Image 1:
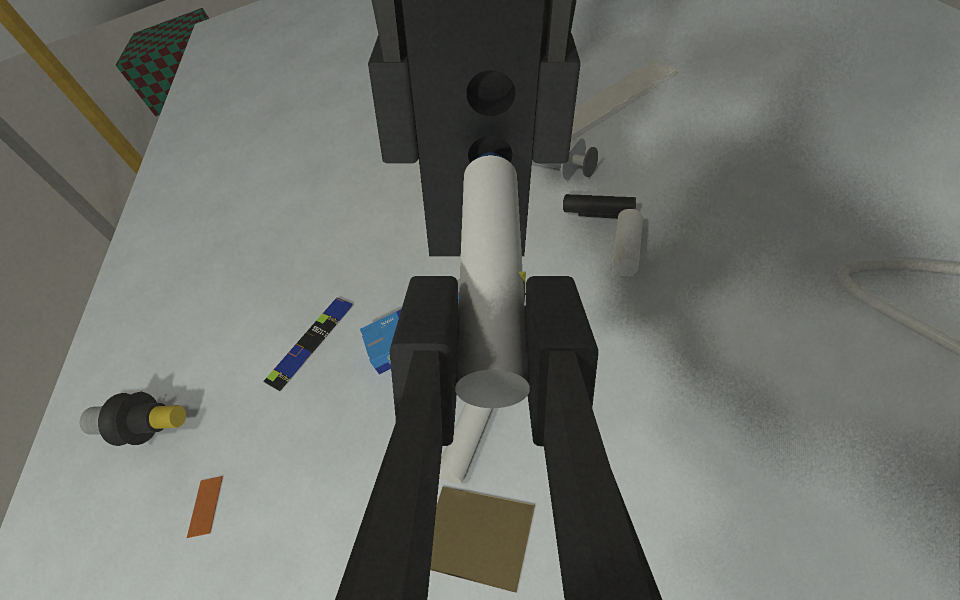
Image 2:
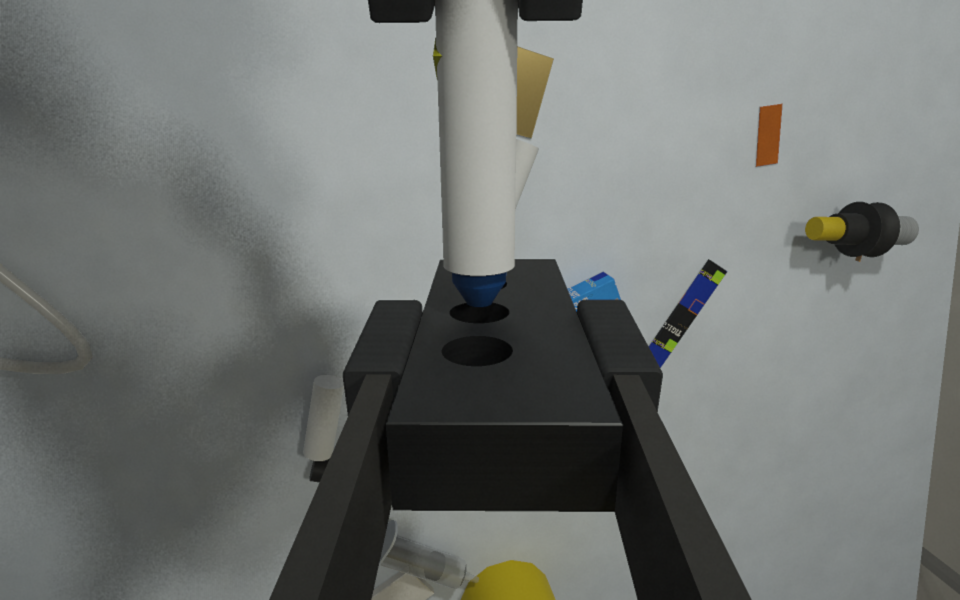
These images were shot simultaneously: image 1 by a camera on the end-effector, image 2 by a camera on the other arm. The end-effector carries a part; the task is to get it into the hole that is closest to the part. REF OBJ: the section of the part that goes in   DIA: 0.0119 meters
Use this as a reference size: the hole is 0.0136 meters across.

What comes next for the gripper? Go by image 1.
It's lined up and straight, so slide it straight in.
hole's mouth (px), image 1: (490, 155)
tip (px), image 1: (490, 160)
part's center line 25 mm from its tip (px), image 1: (490, 215)
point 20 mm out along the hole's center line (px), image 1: (490, 197)
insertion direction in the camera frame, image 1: [0.01, -0.76, 0.64]
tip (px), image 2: (479, 302)
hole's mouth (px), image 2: (479, 311)
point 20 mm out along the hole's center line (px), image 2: (478, 224)
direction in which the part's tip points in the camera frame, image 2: [0.01, 0.94, 0.34]
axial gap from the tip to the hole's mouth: 2 mm
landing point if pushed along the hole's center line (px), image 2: (479, 311)
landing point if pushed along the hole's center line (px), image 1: (490, 155)
